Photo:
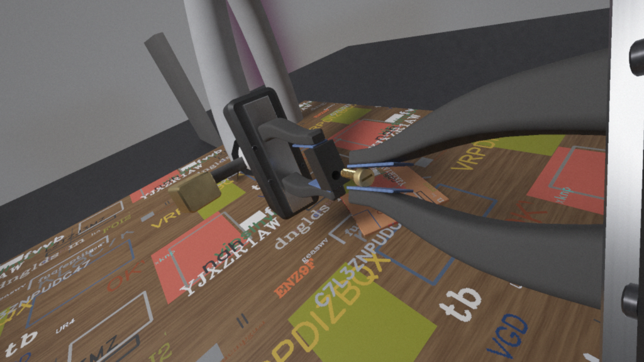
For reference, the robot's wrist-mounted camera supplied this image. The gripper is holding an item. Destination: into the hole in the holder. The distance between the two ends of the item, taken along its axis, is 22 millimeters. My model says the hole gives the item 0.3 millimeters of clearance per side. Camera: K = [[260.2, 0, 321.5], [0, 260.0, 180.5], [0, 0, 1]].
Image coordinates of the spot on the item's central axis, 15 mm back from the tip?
x=358, y=176
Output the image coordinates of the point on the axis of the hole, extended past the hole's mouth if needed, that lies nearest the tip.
x=344, y=175
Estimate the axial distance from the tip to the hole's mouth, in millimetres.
10.7
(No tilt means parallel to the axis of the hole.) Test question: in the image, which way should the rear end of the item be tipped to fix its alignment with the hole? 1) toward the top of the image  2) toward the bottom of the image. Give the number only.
1
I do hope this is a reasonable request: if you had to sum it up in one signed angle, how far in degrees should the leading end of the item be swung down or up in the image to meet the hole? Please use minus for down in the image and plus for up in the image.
-7°
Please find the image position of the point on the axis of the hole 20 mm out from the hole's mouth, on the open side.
x=353, y=175
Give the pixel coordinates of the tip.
x=344, y=172
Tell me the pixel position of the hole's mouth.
x=335, y=175
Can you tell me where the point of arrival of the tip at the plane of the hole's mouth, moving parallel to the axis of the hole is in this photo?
x=335, y=173
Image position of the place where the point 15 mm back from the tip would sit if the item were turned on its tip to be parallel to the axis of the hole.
x=358, y=172
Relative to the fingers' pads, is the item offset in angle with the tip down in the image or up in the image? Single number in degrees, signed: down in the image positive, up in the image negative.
-7
